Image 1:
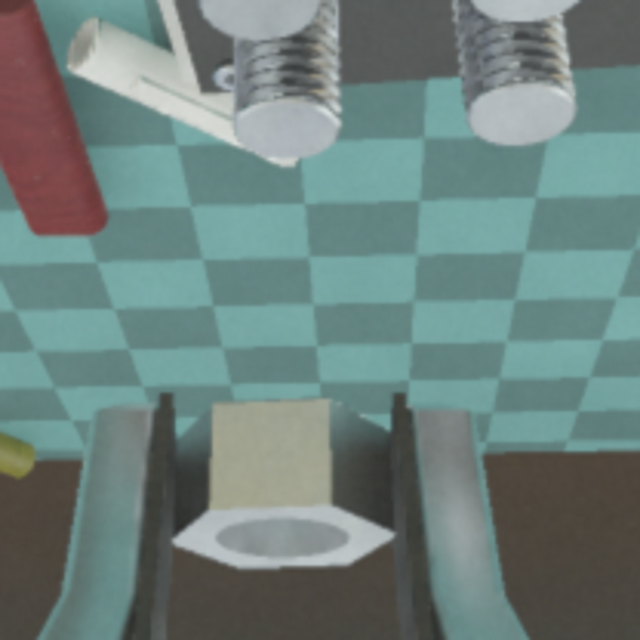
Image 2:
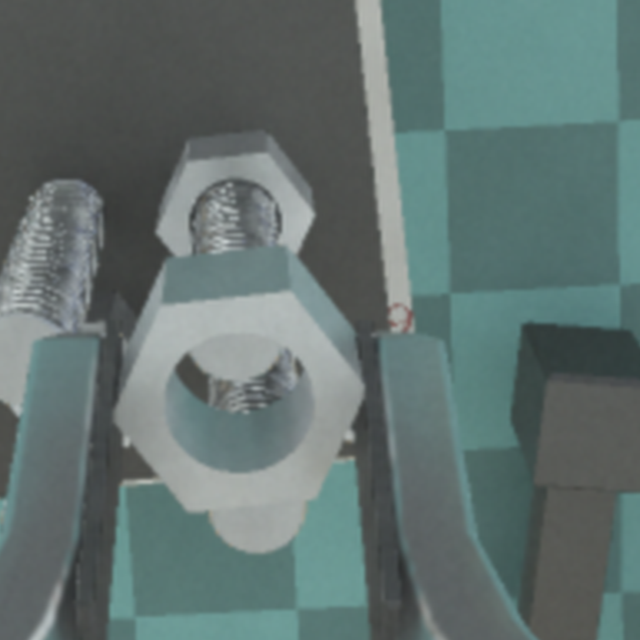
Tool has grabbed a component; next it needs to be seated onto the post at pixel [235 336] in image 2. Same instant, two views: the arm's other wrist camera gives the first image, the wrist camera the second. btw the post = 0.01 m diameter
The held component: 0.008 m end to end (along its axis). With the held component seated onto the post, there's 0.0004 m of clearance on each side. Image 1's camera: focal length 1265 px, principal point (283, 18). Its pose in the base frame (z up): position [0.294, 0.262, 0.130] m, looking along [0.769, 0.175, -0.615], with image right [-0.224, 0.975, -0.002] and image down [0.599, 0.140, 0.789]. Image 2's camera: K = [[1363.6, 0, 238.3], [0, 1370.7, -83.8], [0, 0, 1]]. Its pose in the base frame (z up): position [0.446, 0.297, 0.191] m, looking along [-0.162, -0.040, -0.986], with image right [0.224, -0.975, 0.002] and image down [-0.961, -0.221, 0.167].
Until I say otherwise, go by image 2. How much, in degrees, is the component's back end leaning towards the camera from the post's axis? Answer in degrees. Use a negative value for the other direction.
0
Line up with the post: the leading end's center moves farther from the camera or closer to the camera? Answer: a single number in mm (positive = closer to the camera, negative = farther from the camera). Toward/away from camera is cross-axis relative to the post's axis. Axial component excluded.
-10.8
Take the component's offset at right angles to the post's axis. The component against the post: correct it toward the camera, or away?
away
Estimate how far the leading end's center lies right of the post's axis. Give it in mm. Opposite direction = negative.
0.3
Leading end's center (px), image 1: (282, 433)
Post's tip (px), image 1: (286, 132)
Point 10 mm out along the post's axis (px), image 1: (286, 232)
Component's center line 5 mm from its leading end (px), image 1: (282, 494)
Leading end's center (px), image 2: (239, 346)
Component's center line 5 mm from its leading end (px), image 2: (239, 379)
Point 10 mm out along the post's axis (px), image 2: (235, 390)
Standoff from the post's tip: 23.1 mm
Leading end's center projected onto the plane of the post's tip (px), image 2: (238, 229)
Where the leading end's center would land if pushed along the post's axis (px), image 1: (283, 193)
